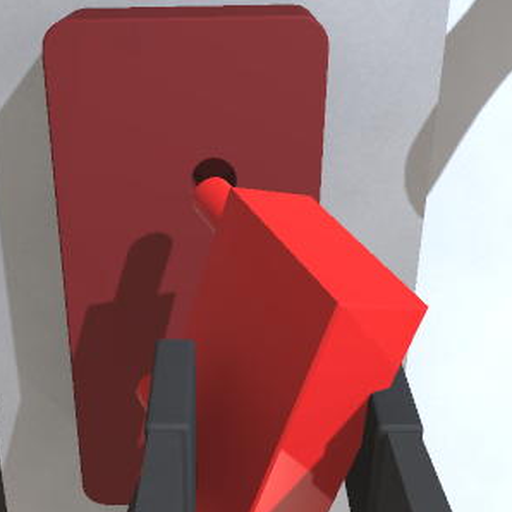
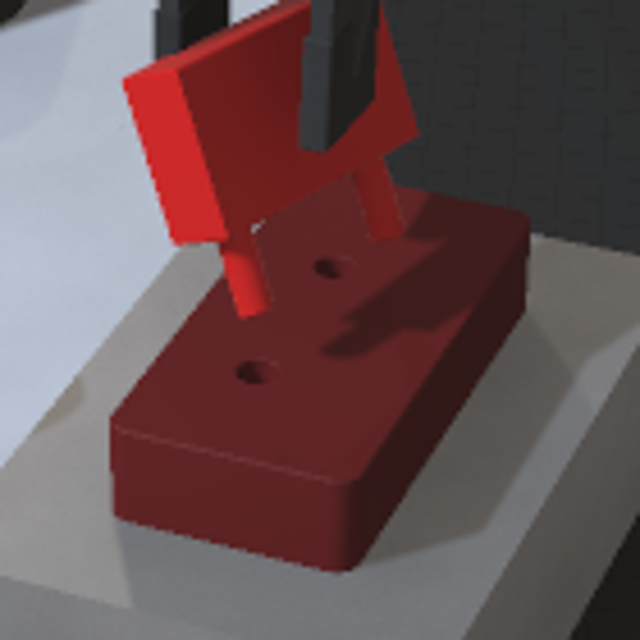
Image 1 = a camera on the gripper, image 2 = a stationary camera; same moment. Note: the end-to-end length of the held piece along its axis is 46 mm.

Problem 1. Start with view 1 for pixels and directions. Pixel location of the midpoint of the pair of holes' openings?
[213, 282]
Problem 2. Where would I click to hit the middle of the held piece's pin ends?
[179, 296]
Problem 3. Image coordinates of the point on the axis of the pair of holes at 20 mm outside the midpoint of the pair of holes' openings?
[212, 329]
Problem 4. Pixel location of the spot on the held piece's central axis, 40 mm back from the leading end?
[285, 450]
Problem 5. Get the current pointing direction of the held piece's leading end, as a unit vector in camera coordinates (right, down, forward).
[-0.36, -0.60, 0.72]
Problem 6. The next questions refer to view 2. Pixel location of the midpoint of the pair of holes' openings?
[297, 318]
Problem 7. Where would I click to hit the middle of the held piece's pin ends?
[324, 275]
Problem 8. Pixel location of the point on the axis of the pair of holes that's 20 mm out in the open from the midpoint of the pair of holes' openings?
[299, 221]
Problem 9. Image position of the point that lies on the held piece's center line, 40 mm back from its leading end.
[258, 58]
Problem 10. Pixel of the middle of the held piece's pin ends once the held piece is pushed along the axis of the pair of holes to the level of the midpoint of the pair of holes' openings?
[323, 330]
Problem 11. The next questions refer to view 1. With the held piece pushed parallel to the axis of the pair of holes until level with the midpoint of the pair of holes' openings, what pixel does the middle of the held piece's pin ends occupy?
[182, 271]
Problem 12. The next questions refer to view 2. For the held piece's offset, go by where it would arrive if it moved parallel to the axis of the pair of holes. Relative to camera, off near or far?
Near
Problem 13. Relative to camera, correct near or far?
Far
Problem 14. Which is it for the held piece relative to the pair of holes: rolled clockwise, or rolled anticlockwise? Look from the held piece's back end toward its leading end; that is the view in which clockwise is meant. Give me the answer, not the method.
clockwise
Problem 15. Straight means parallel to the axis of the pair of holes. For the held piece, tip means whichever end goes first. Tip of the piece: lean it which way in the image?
Left
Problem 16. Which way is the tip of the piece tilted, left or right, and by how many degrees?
Right, 18 degrees
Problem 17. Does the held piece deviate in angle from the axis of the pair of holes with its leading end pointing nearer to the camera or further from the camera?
nearer
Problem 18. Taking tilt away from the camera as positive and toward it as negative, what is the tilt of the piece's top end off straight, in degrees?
+19°
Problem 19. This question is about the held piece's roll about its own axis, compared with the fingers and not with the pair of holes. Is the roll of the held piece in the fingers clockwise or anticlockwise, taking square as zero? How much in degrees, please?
clockwise, 18 degrees
